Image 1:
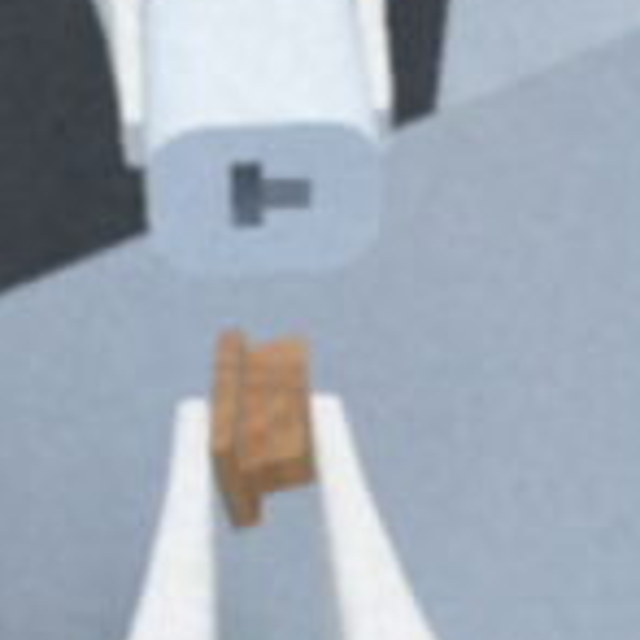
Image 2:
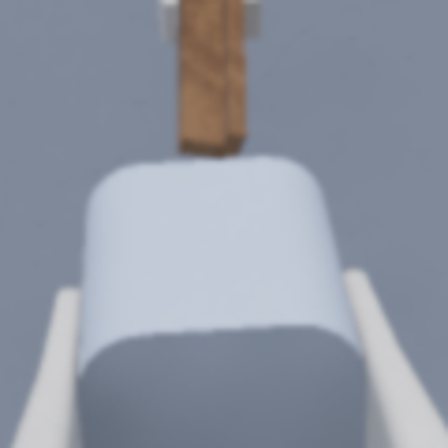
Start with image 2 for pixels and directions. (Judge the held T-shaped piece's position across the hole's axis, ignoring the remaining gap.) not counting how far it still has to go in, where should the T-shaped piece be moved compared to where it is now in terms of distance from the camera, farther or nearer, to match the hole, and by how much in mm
nearer, 1.4 mm

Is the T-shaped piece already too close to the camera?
No

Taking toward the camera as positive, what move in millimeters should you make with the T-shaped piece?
1.4 mm

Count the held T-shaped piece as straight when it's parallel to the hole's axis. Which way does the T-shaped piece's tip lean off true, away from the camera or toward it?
Away

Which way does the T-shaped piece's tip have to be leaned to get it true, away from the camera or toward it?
Toward

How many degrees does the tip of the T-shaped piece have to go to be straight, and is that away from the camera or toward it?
25°, toward the camera

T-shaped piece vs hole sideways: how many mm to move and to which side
2.3 mm, left

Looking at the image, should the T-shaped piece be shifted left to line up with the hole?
Yes

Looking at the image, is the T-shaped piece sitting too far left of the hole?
No

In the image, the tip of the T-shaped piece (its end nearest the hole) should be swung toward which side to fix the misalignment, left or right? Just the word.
right

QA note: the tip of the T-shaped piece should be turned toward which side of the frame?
Right

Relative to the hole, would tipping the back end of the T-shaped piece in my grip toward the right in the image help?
No
